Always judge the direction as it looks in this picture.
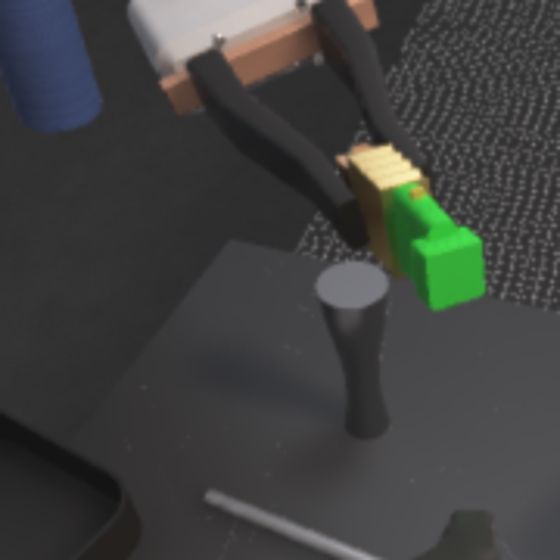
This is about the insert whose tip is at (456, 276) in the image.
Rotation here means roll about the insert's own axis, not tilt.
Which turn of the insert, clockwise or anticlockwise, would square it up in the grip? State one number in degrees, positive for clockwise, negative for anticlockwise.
-11.3
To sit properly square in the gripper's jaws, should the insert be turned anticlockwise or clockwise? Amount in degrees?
11.3° anticlockwise
